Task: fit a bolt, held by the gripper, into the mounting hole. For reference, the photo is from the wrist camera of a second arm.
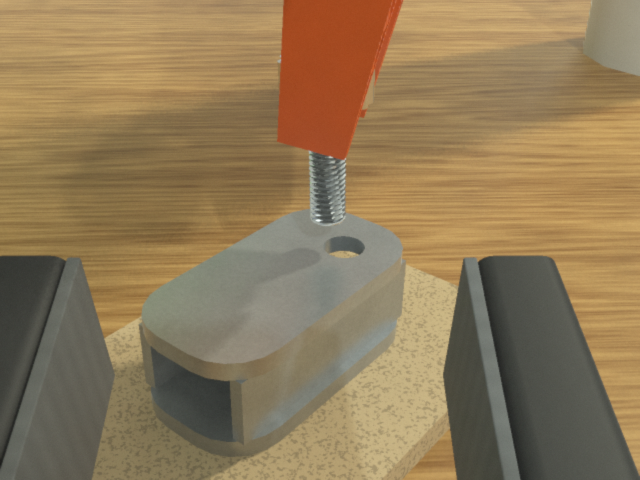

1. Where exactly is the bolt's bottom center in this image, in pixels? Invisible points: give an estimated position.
(327, 217)
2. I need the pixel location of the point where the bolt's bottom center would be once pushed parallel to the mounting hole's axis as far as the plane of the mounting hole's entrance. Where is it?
(327, 248)
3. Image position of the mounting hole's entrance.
(344, 246)
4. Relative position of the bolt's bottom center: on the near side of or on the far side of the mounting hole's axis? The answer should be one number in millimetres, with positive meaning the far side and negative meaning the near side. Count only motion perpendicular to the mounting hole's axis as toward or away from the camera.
-1
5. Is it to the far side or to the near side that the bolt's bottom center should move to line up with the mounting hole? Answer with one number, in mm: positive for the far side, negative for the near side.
1
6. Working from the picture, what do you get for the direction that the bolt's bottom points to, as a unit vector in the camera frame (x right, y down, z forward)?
[0.01, 0.84, 0.54]
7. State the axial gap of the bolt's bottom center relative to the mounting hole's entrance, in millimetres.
8 mm
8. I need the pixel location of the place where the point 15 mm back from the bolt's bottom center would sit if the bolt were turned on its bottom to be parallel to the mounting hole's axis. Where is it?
(329, 155)
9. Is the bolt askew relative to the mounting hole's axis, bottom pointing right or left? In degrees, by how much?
right, 1°
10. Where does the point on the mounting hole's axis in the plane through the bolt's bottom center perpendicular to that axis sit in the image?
(345, 215)
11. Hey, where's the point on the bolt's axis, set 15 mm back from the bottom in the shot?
(327, 156)
